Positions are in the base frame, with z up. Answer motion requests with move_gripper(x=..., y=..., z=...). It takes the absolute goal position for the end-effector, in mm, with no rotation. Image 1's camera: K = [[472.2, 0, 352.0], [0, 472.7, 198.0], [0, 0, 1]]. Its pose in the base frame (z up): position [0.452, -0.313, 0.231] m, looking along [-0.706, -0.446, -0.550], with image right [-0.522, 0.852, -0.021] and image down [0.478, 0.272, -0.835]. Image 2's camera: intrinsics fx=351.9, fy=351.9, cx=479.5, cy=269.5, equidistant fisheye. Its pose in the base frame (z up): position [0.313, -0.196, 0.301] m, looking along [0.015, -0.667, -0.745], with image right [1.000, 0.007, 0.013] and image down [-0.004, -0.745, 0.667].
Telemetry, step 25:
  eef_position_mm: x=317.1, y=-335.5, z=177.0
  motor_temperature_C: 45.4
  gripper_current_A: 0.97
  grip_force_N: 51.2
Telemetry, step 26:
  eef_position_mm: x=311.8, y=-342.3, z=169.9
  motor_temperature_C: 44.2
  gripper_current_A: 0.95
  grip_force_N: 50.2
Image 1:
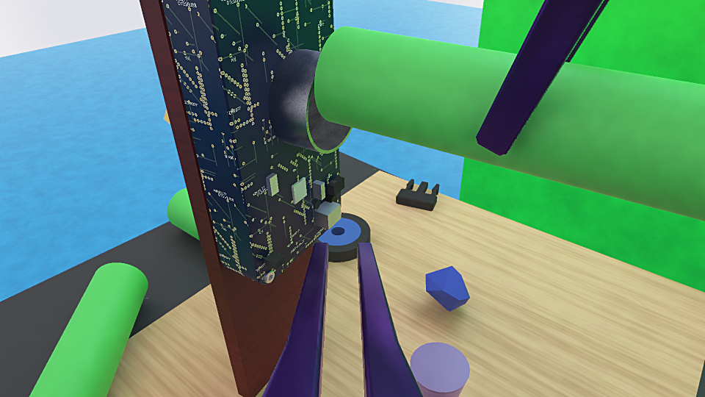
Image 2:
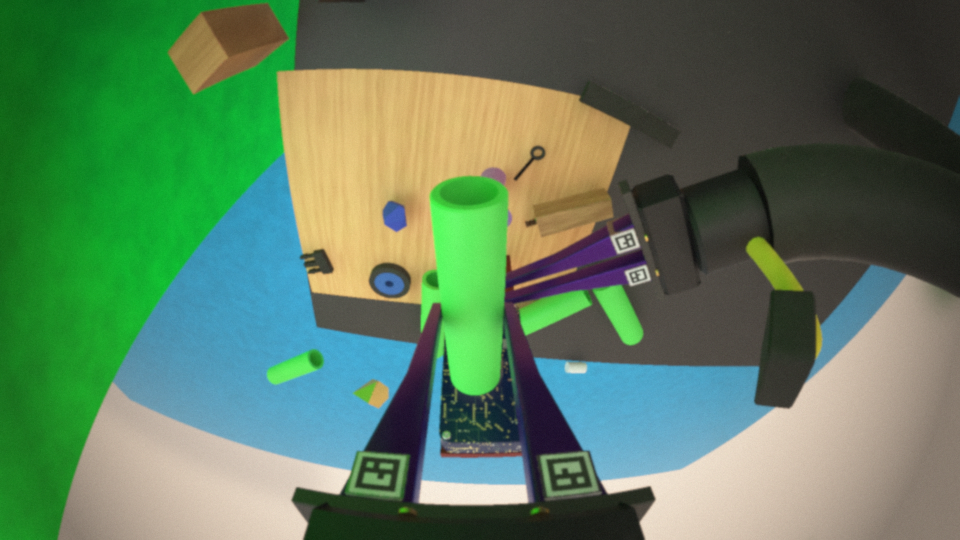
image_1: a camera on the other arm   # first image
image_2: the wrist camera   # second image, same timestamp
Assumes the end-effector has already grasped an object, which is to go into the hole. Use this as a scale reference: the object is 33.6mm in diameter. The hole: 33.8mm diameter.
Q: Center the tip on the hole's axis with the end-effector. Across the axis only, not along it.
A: move_gripper(x=313.7, y=-342.3, z=158.7)
